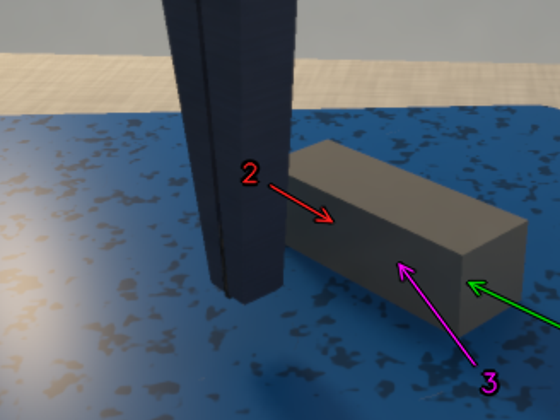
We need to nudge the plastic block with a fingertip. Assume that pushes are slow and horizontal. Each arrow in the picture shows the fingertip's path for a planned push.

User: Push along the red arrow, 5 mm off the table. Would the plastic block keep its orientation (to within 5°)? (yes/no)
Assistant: yes
